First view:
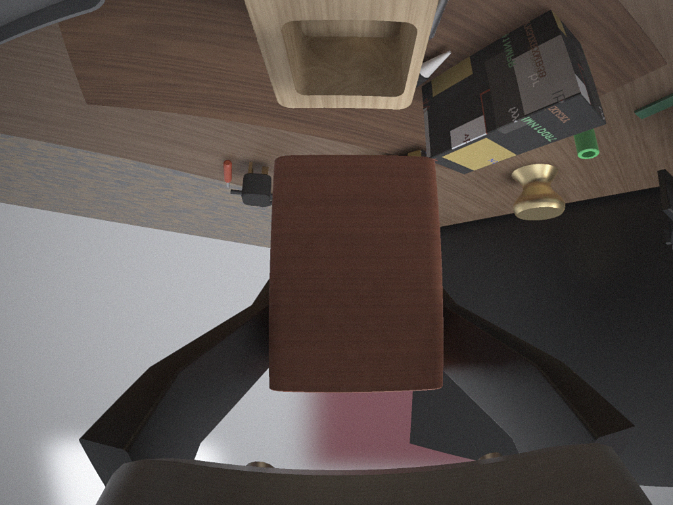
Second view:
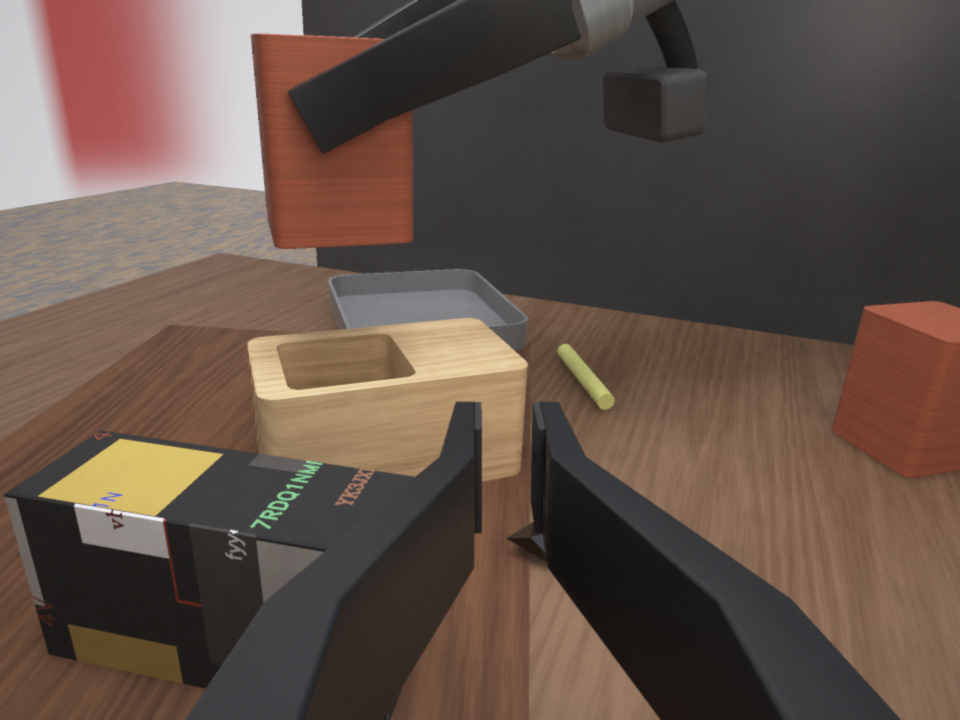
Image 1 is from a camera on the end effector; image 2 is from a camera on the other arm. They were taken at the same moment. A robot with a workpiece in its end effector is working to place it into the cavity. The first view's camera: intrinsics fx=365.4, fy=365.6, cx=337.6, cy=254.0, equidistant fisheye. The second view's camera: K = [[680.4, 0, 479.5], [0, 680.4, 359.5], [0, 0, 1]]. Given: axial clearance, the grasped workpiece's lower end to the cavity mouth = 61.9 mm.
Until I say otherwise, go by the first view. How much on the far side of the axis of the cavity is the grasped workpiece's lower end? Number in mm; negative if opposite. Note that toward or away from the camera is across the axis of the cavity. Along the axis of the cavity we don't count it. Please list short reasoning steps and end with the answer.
The first view: leading end at (352, 183), cavity at (349, 62)
The second view: leading end at (337, 229), cavity at (343, 359)
Let g be the gap along the axis, d the offset away from the first view's camera, and s the offset to the right in the first view
s ≈ 2.5 mm
In the first view it looks 47.9 mm out along the axis: 0.77 g + 0.64 d - 0.01 s = 47.9
In the second view it looks -0.2 mm across the axis (right is positive): -0.99 d + 0.16 s = -0.2
Solving: g = 61.7 mm, d = 0.6 mm
Answer: 0.6
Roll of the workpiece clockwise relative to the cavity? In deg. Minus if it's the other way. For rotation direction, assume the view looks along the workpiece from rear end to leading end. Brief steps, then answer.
Across its leading end, its midline runs from (283, 184) to (420, 184)
Matched to the cavity, that would run from (284, 184) to (421, 184)
So it's rolled about 2° clockwise
Answer: 2
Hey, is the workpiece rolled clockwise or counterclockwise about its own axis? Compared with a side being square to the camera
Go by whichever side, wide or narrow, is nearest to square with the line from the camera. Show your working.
Across its leading end, its midline runs from (283, 184) to (420, 184)
Square to the camera, that would run from (284, 185) to (421, 183)
So it's rolled about 2° clockwise
Answer: clockwise
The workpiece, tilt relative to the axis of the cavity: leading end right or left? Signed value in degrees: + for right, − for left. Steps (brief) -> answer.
Leading end at (352, 183)
50 mm back along its center line: (353, 310)
If it were straight, that would be at (349, 310)
The difference has a component of 4.2 px right
At about 2.67 px/mm, that's 4.2 / 2.67 = 1.6 mm
Its rear end leans asin(1.6 / 50) = 2° that way, so its leading end points left
Answer: -2
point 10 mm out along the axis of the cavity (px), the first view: (349, 78)
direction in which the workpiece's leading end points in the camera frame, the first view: [0.00, -0.99, 0.16]
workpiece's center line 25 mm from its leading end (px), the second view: (334, 170)
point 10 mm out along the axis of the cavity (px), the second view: (342, 339)
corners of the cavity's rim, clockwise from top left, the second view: (275, 343), (388, 332), (418, 375), (288, 391)
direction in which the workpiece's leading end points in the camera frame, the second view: [-0.04, 0.91, 0.42]
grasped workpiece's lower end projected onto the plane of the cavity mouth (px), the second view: (343, 361)
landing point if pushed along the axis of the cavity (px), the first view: (354, 63)
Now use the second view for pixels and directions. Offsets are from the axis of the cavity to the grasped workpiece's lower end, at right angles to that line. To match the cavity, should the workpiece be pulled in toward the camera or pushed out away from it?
Pushed out
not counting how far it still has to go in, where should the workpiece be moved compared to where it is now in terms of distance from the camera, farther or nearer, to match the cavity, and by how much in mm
farther, 2.6 mm
